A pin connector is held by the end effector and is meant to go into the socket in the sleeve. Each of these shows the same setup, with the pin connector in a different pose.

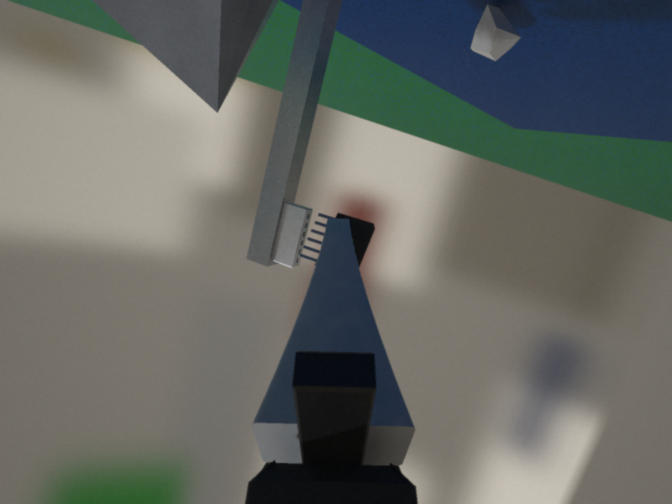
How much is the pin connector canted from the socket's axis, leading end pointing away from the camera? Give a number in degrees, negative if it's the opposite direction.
0
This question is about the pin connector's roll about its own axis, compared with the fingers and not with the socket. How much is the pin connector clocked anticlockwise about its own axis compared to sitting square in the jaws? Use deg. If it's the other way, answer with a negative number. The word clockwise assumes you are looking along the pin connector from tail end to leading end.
28
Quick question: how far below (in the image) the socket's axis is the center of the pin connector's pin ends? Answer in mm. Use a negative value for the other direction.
-2.2
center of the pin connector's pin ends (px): [309, 234]
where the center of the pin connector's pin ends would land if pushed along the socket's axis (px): [304, 232]

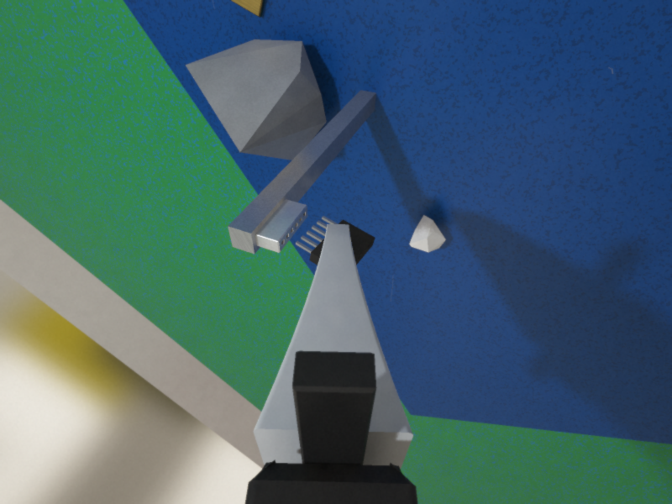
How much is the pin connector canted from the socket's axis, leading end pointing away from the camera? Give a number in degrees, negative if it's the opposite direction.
-1
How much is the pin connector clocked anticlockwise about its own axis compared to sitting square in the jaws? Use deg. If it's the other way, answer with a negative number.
-1
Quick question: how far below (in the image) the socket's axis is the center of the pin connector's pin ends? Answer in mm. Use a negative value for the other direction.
-1.3
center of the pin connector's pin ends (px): [310, 229]
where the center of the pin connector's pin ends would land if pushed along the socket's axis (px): [297, 225]

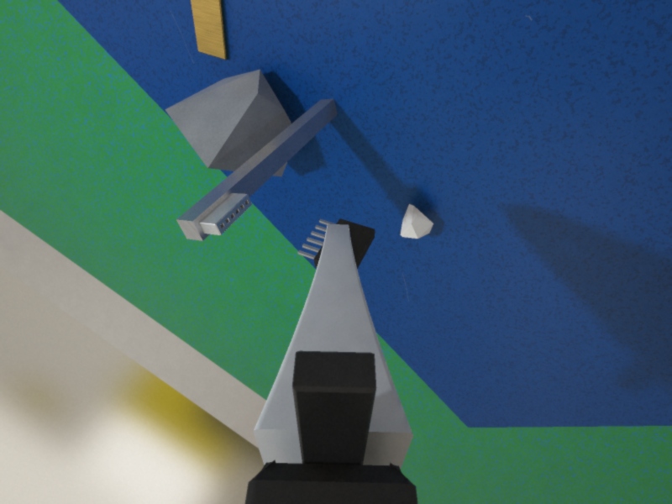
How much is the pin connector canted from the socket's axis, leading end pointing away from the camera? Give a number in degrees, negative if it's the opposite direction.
-9
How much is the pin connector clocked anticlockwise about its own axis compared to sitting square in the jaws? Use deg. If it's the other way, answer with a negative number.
6
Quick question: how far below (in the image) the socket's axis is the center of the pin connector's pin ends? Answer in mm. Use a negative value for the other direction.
5.9
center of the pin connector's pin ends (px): [309, 235]
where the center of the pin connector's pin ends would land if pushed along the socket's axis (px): [233, 227]

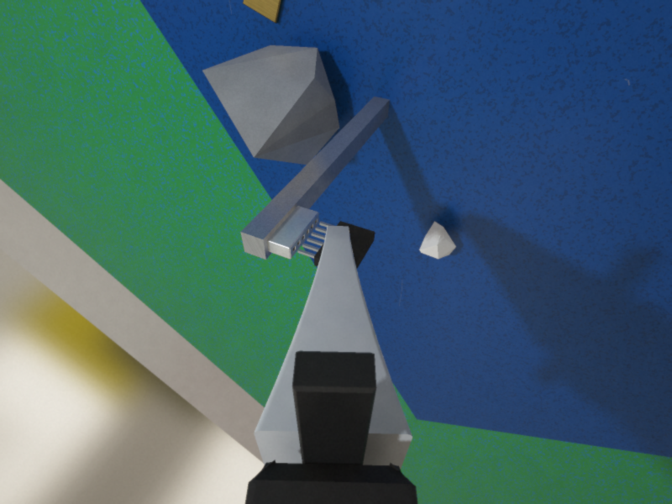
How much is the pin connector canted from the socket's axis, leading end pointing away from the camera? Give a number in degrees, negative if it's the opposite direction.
0
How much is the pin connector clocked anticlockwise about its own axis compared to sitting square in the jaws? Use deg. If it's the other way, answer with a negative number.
0
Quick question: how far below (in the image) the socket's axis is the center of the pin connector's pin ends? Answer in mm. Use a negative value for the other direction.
0.0
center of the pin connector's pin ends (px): [309, 236]
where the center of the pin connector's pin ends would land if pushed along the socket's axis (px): [305, 234]
